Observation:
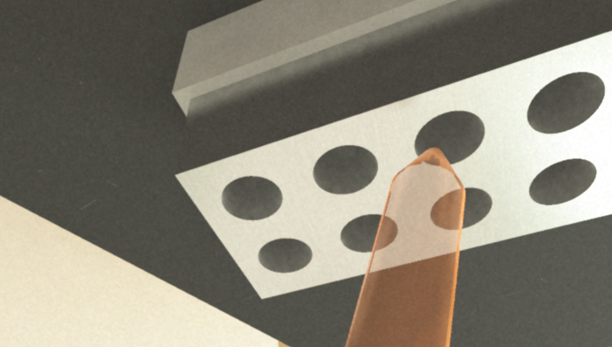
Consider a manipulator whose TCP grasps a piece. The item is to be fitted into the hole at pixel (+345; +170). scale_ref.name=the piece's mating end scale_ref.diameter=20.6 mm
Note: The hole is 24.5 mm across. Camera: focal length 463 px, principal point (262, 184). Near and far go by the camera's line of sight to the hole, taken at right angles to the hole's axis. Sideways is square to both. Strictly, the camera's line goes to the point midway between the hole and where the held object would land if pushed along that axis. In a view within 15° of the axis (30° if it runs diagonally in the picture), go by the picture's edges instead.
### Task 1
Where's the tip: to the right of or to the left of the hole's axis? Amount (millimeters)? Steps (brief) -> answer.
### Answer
Tip at (434, 154), hole at (345, 170)
Gap along the axis ≈ 18.1 mm
Pushed straight in, it lands at (419, 121)
Its miss has a component of 85.2 px to the right
Scale that way ≈ 2.87 px/mm
Offset = 85.2 / 2.87 = 29.7 mm
Final answer: 29.7 mm right
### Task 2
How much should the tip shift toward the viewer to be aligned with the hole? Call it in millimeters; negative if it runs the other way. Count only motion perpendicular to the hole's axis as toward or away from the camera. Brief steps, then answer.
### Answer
Tip at (434, 154), hole at (345, 170)
Gap along the axis ≈ 18.1 mm
Pushed straight in, it lands at (419, 121)
Its miss has a component of 23.7 px toward the viewer
Scale that way ≈ 2.13 px/mm
Offset = 23.7 / 2.13 = 11.1 mm
Final answer: -11.1
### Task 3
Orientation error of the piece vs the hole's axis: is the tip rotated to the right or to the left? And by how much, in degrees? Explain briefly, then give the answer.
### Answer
Tip at (434, 154)
50 mm back along its center line: (410, 276)
If it were straight, that would be at (494, 285)
The difference has a component of 78.1 px to the left
At about 4.4 px/mm, that's 78.1 / 4.4 = 17.7 mm
Its tail end leans asin(17.7 / 50) = 21° that way, so its tip points to the right
Final answer: 21° right
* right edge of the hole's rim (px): (377, 160)
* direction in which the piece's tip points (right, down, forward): [0.37, -0.64, 0.68]
